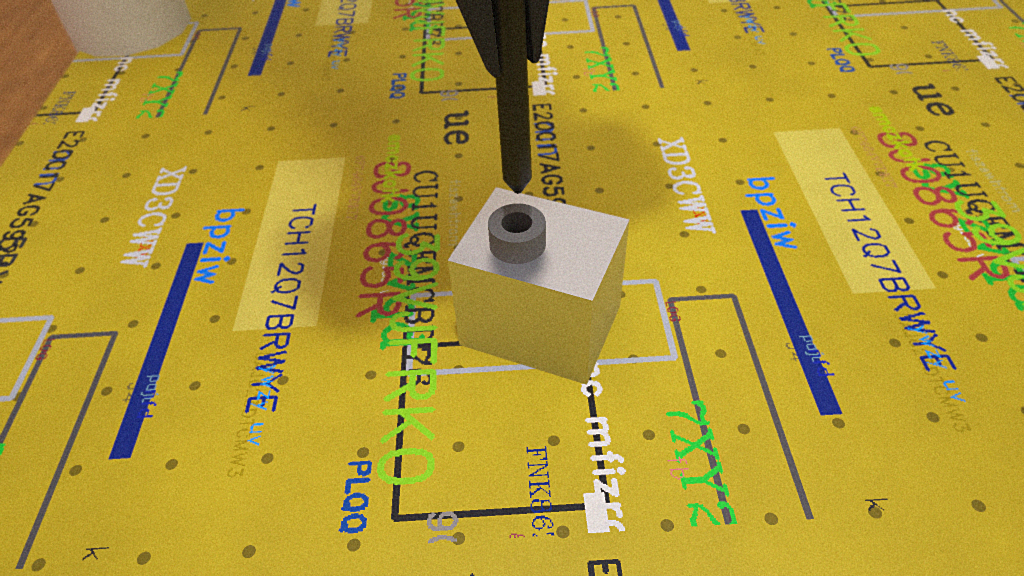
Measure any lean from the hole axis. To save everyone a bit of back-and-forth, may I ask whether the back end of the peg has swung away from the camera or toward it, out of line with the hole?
Away
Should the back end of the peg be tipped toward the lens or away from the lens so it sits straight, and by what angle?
Toward the lens, 3°
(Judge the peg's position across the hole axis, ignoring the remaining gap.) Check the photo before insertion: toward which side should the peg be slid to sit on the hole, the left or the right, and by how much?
The left, 0.7 mm
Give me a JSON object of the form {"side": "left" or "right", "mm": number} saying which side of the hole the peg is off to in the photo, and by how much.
{"side": "right", "mm": 0.7}
